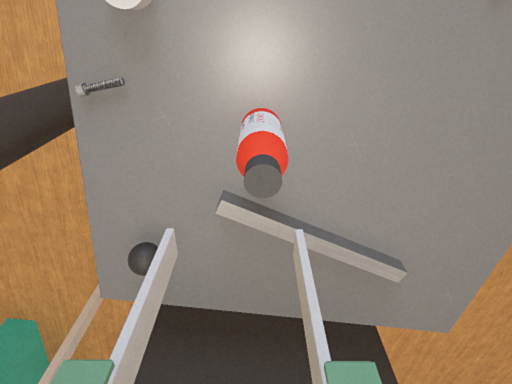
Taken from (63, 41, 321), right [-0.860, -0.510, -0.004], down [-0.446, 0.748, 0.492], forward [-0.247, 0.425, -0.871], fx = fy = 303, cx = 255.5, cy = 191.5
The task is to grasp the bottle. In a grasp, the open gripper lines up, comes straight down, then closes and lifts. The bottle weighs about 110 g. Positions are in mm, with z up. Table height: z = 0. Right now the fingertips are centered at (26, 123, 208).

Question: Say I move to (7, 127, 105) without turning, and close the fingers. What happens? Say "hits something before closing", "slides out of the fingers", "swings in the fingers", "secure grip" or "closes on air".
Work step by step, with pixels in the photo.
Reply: Open fingertips: (227, 170) and (297, 170)
Their height above the table: 105 mm
Way in: clear.
The fingers overlap it by 22 mm from their tips.
Width at the pads: 27 mm
Once gripped, the pads press on it head-on.
Weight: about 110 g
Center of mass: (261, 146), 1 mm horizontally from the middle of where it's gripped
The pads can hold that.
Answer: secure grip
